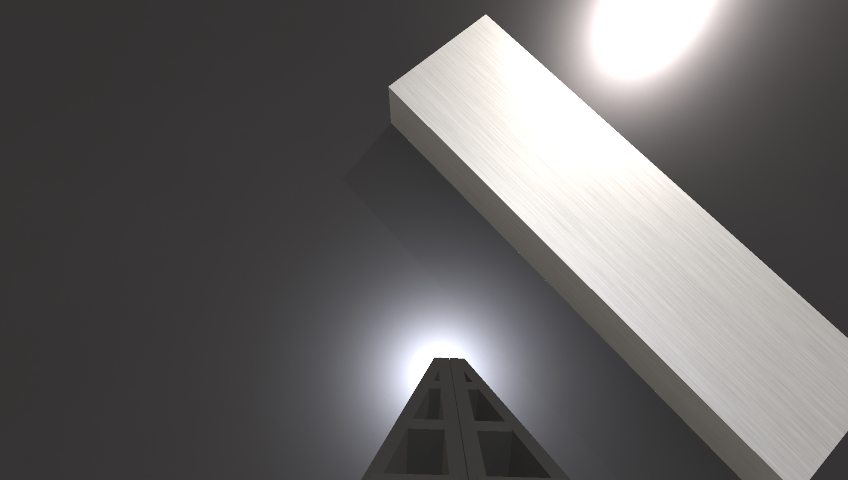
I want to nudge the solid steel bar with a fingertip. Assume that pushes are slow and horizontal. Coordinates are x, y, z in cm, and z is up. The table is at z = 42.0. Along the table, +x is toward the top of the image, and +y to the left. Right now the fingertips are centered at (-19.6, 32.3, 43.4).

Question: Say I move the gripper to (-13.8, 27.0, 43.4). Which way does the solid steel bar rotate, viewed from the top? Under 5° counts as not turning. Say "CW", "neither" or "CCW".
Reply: CW
